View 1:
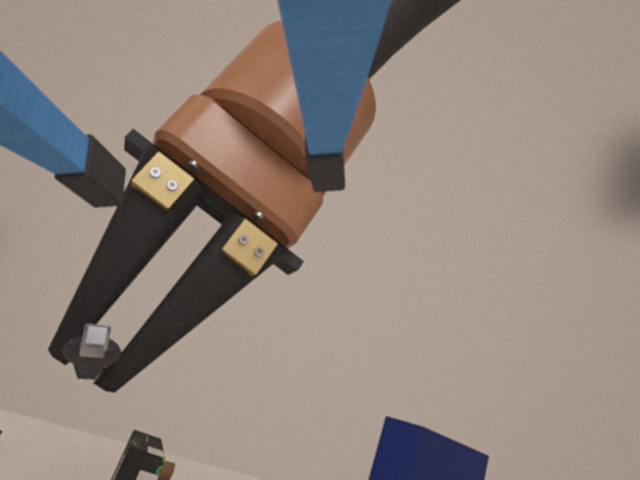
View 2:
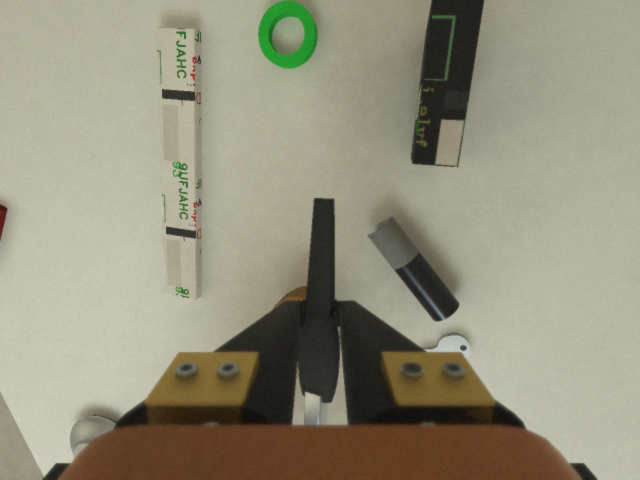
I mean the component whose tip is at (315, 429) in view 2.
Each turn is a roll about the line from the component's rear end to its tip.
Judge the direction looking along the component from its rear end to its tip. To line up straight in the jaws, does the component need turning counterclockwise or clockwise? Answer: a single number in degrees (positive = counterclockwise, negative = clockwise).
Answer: 28
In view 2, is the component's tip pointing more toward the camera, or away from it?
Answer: Away
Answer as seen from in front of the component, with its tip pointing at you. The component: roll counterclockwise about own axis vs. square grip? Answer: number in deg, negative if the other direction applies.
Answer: 28
